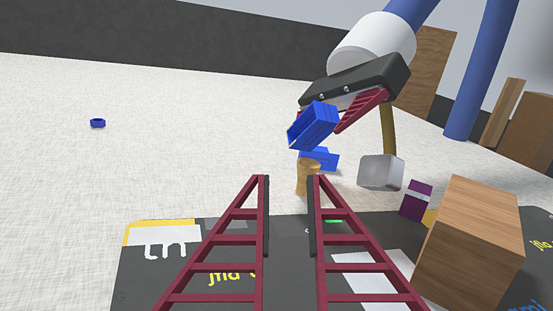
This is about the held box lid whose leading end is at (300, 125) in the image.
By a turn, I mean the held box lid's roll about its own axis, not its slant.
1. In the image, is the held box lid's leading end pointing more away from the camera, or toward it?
toward

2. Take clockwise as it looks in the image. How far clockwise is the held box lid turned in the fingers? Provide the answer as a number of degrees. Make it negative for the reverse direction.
-25

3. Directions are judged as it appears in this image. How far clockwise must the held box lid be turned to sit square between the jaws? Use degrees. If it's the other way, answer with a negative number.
25

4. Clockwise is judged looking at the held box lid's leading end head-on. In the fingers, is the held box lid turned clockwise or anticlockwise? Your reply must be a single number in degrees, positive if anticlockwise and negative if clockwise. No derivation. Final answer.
25
